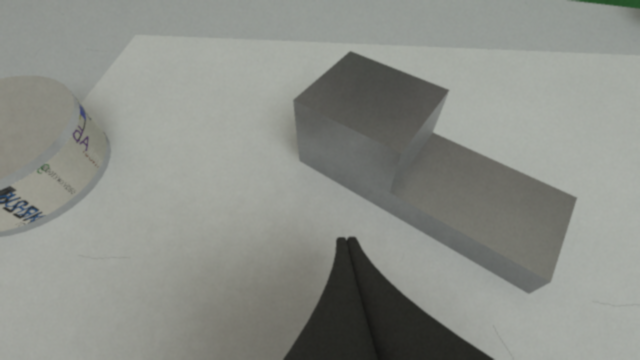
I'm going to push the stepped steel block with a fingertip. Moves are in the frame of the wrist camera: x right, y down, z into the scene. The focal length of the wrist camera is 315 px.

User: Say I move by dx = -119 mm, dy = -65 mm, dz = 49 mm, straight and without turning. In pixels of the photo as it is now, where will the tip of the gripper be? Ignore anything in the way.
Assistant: (112, 105)

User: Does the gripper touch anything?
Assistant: No.
